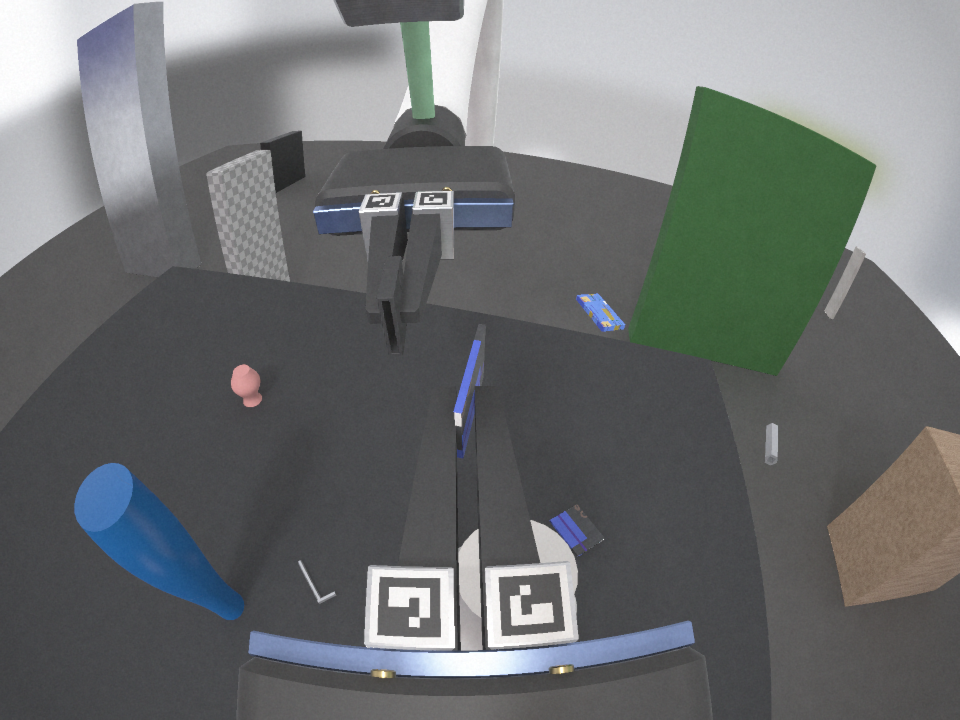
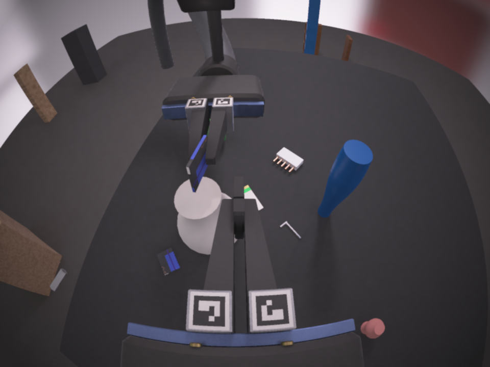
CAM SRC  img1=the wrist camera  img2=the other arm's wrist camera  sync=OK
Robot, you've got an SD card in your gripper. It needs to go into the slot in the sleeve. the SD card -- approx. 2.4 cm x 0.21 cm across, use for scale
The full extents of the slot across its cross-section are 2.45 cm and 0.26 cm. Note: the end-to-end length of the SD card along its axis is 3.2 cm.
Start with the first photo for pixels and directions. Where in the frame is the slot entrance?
[390, 329]
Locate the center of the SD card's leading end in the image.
[481, 351]
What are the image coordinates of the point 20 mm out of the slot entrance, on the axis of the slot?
[383, 375]
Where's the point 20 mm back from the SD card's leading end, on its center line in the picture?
[468, 402]
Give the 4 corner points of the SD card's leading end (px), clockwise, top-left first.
[478, 323], [485, 324], [483, 375], [477, 374]
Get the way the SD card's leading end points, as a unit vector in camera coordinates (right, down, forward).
[0.19, -0.73, 0.65]
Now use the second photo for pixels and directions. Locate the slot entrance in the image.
[238, 192]
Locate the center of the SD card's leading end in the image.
[190, 180]
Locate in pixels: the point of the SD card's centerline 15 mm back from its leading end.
[199, 164]
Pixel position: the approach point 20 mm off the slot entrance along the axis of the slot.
[238, 168]
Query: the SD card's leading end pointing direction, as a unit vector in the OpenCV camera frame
[-0.20, 0.74, -0.64]
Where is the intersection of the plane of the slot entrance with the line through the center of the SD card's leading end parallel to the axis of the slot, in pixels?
[188, 193]
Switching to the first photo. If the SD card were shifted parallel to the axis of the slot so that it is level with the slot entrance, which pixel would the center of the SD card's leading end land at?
[480, 328]
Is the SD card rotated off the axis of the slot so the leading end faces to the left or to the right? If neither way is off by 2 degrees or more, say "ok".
right
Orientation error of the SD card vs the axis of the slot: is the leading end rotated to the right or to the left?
right
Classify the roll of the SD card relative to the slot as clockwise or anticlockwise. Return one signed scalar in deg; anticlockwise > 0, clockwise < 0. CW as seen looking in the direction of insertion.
0
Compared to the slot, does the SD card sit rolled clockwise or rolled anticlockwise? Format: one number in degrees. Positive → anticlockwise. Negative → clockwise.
0
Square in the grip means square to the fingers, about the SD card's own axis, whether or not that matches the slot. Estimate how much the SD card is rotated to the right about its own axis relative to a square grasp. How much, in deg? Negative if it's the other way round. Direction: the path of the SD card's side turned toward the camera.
0
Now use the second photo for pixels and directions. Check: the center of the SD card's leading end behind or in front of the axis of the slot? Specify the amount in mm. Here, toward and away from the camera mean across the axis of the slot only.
5.2 mm behind
